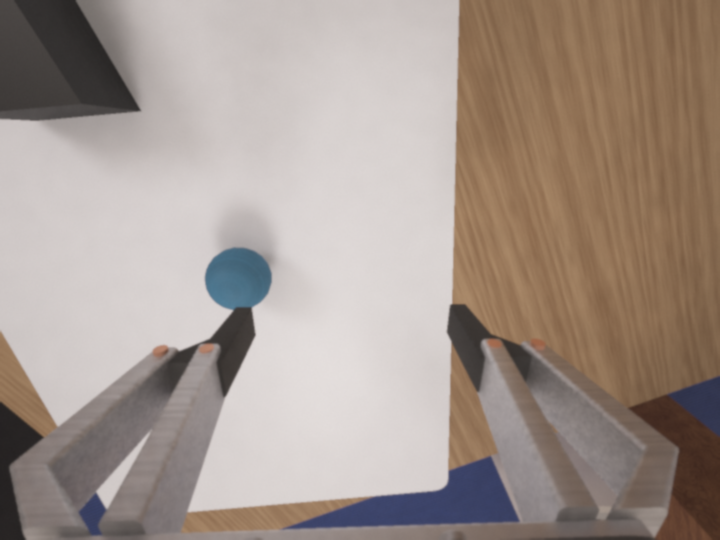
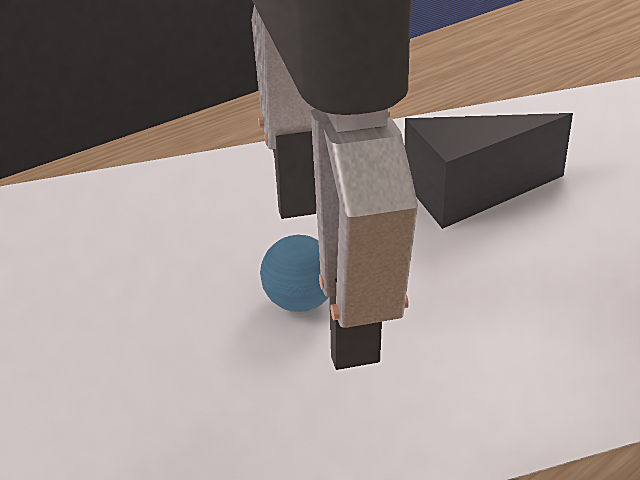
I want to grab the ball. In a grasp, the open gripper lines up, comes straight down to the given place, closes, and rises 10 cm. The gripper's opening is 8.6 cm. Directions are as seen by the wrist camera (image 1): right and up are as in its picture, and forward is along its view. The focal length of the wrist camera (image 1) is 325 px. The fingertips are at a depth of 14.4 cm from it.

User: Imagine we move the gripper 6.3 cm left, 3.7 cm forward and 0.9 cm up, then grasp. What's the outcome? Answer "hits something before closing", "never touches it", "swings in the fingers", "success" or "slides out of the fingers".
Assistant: success

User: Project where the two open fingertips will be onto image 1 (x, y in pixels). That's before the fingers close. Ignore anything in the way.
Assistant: (162, 294) and (318, 292)

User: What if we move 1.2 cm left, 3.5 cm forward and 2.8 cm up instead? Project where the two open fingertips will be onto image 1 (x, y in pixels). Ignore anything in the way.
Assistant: (253, 259) and (409, 258)

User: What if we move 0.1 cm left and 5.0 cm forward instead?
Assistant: (280, 308) and (424, 306)
